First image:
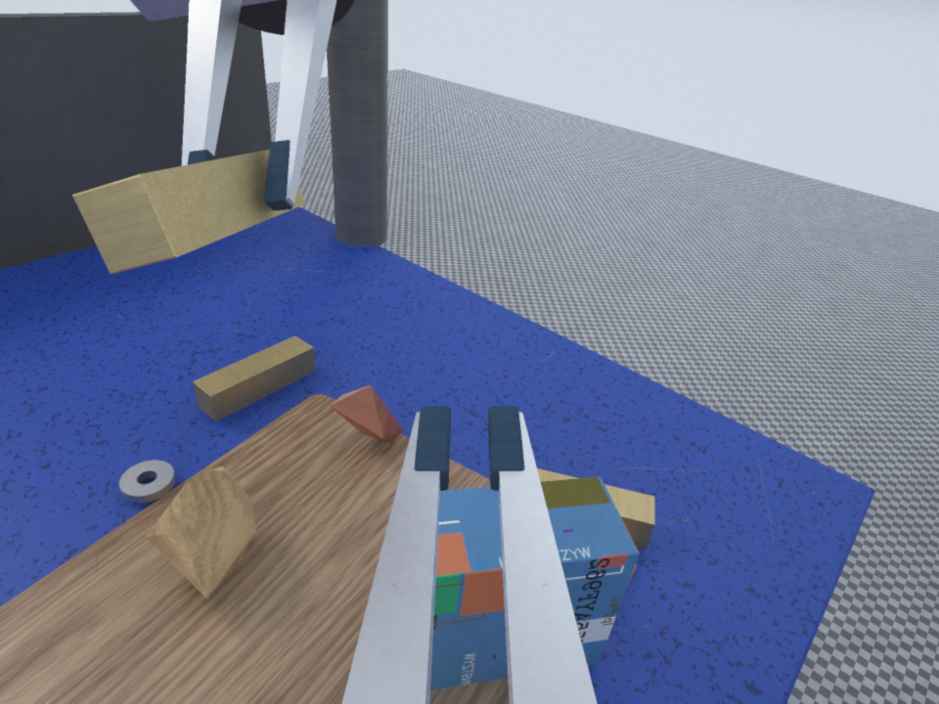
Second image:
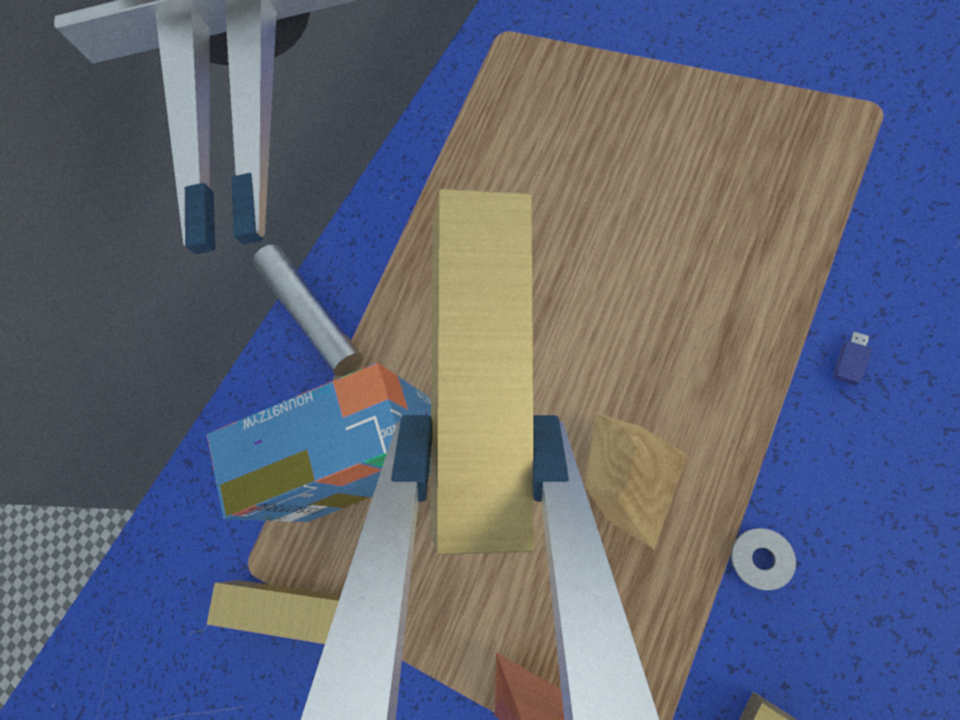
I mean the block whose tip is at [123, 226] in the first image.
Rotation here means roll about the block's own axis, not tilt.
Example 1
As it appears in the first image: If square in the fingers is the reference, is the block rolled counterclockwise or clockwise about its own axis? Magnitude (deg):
Counterclockwise, 9°

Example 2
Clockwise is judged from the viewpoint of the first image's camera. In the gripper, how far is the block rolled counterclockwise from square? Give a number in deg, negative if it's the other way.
9
